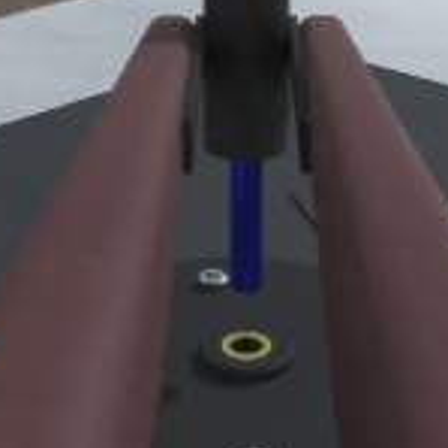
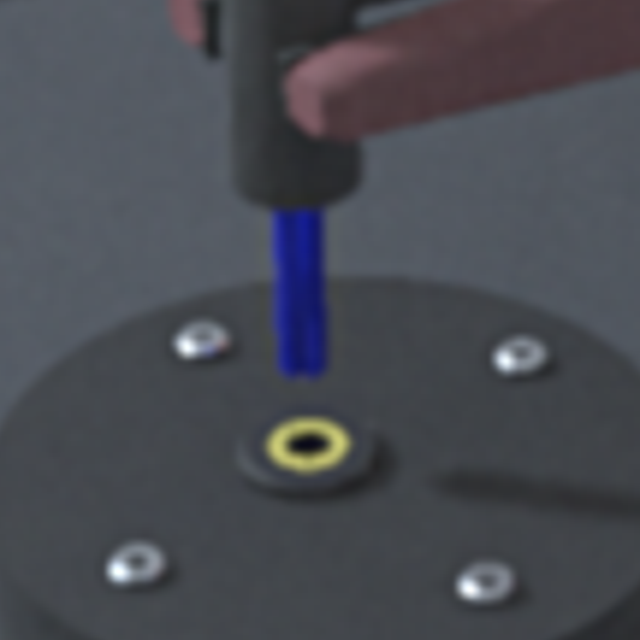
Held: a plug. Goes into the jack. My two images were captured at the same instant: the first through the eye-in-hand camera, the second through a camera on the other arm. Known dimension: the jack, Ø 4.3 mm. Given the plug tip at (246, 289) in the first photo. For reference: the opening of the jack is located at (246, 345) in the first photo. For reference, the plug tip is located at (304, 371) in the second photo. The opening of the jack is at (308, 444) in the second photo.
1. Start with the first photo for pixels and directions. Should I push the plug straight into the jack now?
Yes. It's lined up and straight, so slide it straight in.

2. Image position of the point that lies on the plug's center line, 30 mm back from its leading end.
(246, 45)

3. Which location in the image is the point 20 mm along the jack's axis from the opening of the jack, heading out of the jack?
(246, 187)

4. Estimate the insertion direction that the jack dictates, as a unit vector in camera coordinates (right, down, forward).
[0.00, 0.98, 0.18]

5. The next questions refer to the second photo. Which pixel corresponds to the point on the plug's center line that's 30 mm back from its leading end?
(291, 40)

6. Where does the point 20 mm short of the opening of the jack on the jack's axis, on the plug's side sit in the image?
(300, 234)

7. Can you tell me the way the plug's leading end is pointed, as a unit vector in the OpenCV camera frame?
[-0.02, 0.84, 0.55]

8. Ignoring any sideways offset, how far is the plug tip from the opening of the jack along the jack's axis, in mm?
7.2 mm

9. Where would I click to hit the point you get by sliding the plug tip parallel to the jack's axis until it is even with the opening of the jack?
(306, 445)

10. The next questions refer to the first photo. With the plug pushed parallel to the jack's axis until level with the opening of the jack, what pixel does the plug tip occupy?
(246, 345)
